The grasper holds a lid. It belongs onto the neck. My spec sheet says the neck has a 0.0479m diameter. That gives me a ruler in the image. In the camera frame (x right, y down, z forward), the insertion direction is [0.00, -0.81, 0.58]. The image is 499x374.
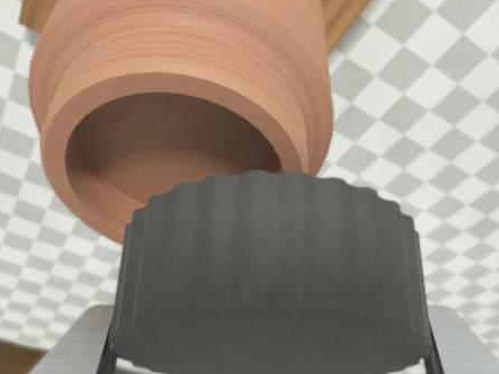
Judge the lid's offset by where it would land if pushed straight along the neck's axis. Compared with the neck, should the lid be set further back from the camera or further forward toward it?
Further forward
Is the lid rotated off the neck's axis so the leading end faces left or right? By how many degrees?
1° left
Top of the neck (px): (177, 185)
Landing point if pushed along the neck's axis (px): (271, 223)
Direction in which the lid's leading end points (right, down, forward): [0.01, -0.92, 0.40]
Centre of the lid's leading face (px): (271, 252)
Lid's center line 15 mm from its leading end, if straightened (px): (271, 321)
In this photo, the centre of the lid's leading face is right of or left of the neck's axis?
Right
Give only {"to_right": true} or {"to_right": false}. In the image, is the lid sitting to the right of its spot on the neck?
{"to_right": true}
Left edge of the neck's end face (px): (47, 174)
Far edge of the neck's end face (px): (180, 259)
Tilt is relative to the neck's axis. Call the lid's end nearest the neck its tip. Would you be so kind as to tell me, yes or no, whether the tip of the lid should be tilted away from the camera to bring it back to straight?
Yes
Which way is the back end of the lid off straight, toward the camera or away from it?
Away from the camera, by 12°.
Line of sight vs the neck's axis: 46°
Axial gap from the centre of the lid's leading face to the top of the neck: 7 mm
